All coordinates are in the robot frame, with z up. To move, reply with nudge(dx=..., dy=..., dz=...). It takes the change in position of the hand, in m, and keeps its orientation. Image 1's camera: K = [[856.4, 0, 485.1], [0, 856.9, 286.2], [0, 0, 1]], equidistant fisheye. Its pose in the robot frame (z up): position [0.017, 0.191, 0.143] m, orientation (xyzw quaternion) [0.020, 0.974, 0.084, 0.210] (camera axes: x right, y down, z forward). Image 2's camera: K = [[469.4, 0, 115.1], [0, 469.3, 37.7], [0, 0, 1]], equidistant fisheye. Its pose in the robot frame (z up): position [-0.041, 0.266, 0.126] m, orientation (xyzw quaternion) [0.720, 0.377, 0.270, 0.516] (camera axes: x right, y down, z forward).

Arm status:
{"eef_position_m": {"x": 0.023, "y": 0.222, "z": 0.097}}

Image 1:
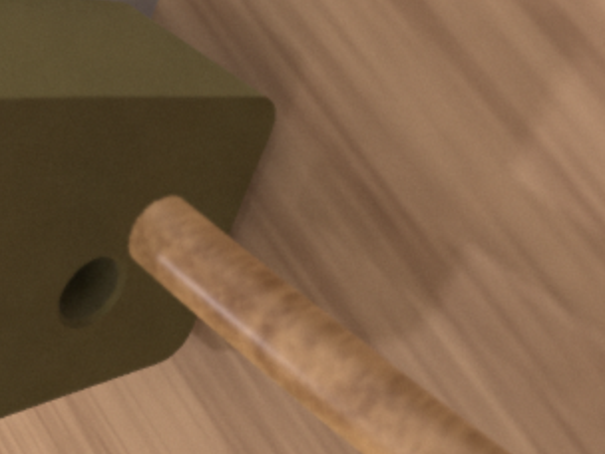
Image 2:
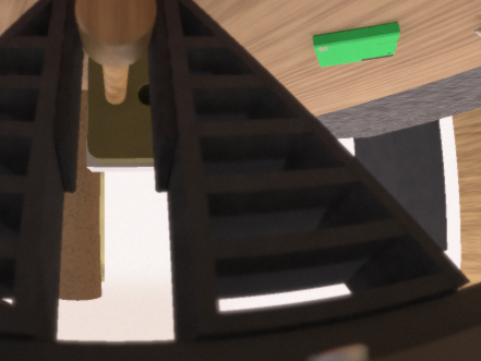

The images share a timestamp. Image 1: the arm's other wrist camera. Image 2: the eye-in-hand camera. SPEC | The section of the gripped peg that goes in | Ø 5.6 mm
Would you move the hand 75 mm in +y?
nudge(dx=0.000, dy=0.075, dz=0.000)

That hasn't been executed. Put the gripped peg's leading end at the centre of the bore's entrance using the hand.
nudge(dx=0.010, dy=0.005, dz=-0.001)
